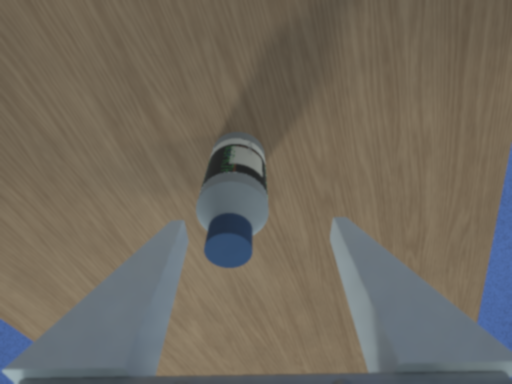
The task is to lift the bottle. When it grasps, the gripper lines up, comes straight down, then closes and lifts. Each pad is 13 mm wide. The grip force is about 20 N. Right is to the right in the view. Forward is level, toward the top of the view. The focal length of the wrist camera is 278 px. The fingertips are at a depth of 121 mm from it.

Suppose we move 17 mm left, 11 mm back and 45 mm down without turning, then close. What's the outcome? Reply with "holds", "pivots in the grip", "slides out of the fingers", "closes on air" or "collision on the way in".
closes on air

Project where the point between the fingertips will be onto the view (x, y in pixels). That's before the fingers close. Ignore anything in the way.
(228, 192)

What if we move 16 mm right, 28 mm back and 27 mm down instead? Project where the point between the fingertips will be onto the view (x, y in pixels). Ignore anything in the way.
(284, 235)

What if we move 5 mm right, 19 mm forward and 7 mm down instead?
(270, 183)
